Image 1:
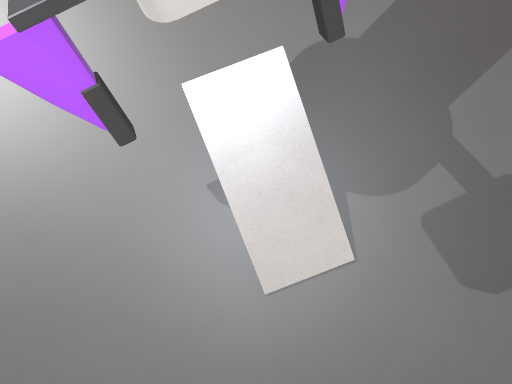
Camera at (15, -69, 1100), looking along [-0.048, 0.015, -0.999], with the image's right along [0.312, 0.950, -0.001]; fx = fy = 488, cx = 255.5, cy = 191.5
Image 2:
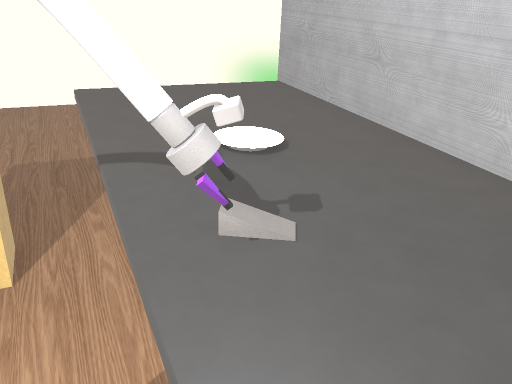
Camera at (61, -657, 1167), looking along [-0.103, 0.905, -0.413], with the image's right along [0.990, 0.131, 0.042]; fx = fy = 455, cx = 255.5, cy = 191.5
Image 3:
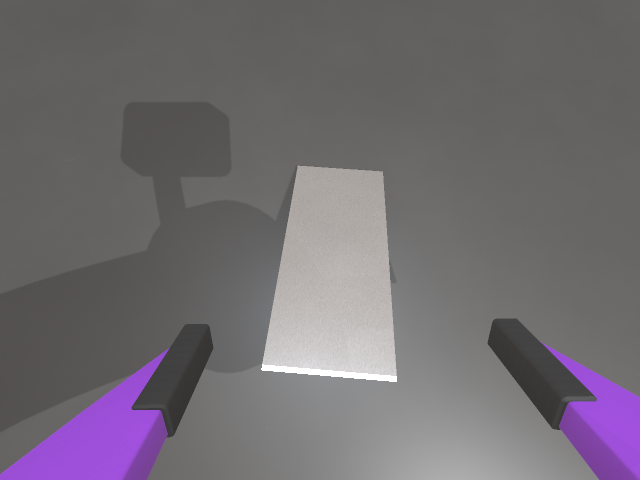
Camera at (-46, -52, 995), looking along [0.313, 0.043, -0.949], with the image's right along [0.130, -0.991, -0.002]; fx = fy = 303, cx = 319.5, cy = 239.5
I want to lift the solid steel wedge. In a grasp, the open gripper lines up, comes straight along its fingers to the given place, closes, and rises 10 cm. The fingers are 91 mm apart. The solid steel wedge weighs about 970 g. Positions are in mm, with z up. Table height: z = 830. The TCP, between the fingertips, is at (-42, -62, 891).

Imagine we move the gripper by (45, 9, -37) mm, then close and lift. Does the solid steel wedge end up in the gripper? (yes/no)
no

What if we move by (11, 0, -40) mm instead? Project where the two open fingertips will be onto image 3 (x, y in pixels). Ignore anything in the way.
(248, 312) and (443, 308)

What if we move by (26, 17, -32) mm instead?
(212, 272) and (411, 268)
